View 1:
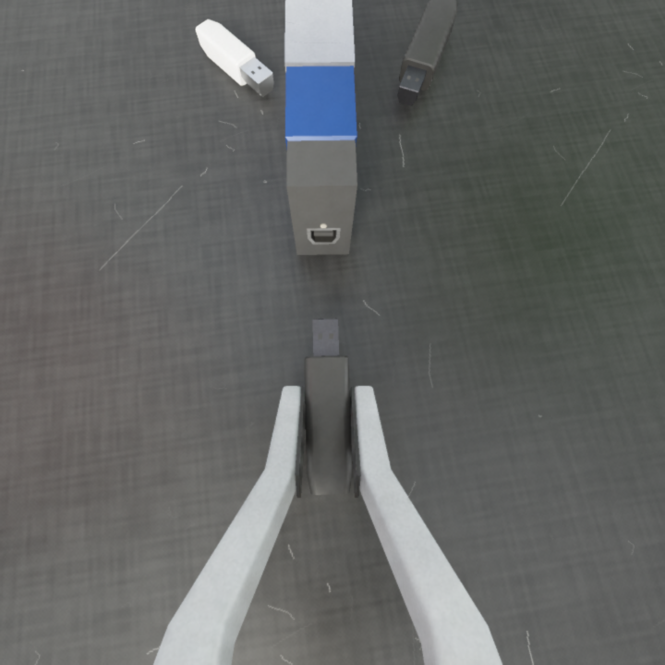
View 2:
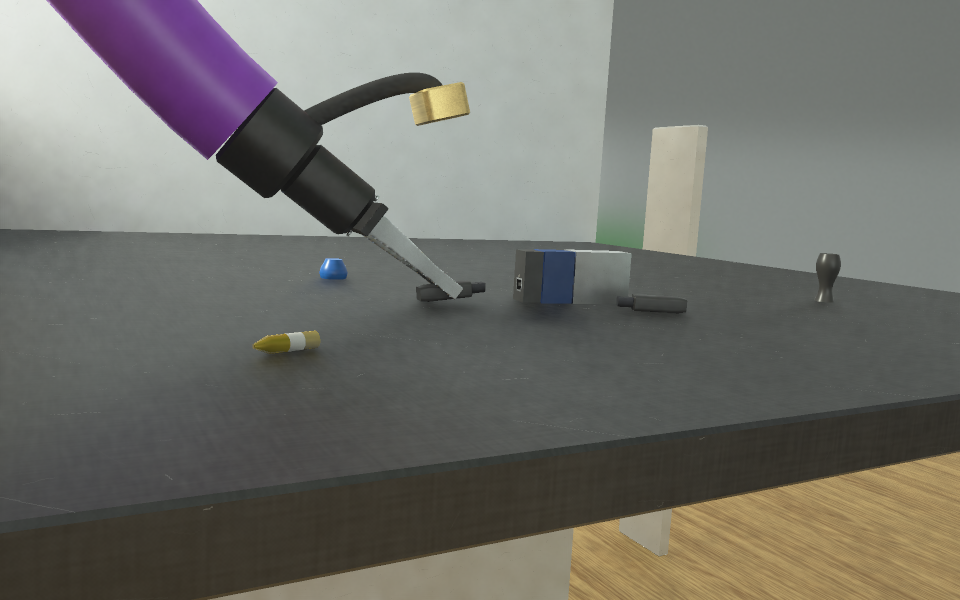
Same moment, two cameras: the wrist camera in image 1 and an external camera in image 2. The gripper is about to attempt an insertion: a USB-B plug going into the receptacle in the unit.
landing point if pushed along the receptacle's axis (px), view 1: (323, 239)
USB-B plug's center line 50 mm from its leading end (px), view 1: (329, 482)
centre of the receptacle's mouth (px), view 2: (519, 284)
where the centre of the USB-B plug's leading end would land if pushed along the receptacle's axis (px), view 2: (518, 287)
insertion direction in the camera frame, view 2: [0.93, 0.00, 0.36]
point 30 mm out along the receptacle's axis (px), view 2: (483, 284)
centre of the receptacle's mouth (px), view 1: (323, 236)
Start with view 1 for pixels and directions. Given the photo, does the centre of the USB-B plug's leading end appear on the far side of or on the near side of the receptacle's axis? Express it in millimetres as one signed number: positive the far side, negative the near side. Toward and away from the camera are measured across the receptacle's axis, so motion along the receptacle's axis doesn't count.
2.2
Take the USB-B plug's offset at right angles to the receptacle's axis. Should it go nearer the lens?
Yes
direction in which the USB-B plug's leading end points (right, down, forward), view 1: [-0.03, -0.99, 0.17]
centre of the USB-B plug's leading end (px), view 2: (483, 286)
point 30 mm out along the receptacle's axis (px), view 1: (325, 320)
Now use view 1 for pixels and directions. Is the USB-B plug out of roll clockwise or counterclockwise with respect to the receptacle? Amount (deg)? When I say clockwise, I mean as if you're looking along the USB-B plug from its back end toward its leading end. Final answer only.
0°
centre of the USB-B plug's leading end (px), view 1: (325, 320)
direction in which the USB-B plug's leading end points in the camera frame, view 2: [0.93, -0.11, 0.35]
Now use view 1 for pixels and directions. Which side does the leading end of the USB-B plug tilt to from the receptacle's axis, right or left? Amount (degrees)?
left, 1°
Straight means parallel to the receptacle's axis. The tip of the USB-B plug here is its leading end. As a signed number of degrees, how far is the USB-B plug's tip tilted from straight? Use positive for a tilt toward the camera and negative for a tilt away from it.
+6°
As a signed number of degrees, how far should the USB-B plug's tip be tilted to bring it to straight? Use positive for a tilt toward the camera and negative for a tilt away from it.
-6°
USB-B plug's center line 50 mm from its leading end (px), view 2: (421, 293)
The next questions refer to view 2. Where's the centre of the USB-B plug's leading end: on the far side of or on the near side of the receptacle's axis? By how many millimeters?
far side, 0.2 mm
